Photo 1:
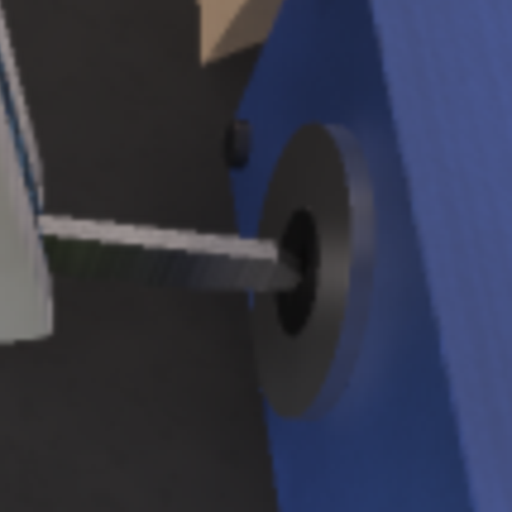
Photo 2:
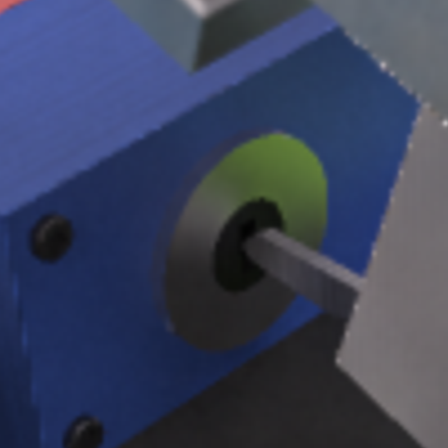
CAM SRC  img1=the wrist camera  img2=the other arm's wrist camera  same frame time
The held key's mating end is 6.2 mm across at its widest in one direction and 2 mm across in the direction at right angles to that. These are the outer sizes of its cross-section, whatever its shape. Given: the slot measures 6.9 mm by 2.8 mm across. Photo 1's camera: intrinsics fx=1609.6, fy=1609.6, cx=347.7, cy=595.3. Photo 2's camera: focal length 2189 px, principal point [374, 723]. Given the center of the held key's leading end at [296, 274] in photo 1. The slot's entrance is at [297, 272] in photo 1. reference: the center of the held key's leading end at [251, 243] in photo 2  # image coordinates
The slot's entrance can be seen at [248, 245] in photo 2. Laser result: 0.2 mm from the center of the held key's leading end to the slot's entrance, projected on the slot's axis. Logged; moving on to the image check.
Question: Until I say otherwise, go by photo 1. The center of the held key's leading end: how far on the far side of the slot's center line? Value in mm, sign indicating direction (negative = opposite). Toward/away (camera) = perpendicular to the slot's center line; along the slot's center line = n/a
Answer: -0.3
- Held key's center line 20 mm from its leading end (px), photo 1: [89, 252]
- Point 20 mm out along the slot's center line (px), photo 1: [90, 252]
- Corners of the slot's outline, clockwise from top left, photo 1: [306, 238], [310, 262], [287, 306], [284, 282]
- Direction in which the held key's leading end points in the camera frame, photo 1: [0.93, 0.03, 0.37]
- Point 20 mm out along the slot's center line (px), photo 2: [367, 311]
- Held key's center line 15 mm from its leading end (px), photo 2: [338, 292]
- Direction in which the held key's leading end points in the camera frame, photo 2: [-0.72, -0.49, 0.49]
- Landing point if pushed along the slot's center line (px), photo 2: [250, 243]
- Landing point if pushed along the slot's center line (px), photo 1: [298, 274]
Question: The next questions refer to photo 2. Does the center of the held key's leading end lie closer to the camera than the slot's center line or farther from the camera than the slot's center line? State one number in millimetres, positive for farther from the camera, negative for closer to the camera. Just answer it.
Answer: 0.1
